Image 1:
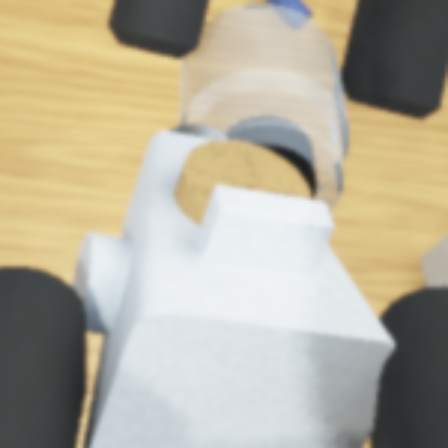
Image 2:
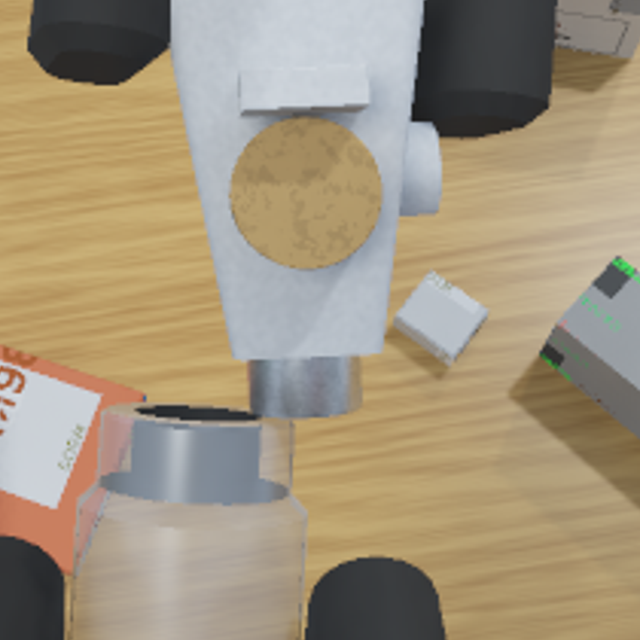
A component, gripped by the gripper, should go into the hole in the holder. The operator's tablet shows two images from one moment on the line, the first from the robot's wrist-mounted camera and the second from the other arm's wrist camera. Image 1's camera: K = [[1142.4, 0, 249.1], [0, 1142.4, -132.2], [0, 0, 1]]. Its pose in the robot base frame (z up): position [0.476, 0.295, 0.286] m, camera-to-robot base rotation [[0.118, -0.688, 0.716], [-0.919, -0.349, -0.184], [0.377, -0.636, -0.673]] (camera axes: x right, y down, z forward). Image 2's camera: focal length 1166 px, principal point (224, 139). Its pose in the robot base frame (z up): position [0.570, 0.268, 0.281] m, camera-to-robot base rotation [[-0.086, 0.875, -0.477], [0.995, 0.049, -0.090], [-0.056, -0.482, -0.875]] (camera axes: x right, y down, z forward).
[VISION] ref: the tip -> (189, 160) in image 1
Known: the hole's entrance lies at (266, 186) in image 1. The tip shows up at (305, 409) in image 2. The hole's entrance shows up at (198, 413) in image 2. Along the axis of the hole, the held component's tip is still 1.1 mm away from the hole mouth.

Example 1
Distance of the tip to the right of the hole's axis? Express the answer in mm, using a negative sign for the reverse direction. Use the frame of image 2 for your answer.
+9.5
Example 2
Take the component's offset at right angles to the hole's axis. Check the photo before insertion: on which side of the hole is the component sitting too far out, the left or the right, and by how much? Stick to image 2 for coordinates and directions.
The right, 9.5 mm
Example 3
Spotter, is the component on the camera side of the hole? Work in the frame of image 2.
Yes
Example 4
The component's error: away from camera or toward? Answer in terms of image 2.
Toward the camera.
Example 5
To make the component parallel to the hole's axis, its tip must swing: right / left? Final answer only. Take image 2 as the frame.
left
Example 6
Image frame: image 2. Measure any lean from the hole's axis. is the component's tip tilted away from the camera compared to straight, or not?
yes
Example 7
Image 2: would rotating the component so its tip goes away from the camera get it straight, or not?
no
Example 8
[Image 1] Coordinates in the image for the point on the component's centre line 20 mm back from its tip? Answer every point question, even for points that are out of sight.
(211, 294)
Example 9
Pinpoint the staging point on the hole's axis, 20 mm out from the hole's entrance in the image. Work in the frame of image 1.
(275, 324)
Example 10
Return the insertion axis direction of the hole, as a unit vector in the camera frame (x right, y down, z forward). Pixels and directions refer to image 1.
[-0.03, -0.40, 0.91]
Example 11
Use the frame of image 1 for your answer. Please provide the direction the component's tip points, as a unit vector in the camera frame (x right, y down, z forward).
[-0.15, -0.39, 0.91]
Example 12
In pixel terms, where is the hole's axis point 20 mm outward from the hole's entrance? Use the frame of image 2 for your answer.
(211, 189)
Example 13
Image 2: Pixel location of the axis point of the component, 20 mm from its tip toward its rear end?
(294, 181)
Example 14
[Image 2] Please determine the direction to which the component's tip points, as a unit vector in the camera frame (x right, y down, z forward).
[0.05, 1.00, -0.07]
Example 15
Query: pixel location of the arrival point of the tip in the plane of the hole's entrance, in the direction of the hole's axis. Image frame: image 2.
(305, 422)
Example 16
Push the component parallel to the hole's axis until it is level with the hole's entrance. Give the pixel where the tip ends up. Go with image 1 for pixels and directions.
(190, 153)
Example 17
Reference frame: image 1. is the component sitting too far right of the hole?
no
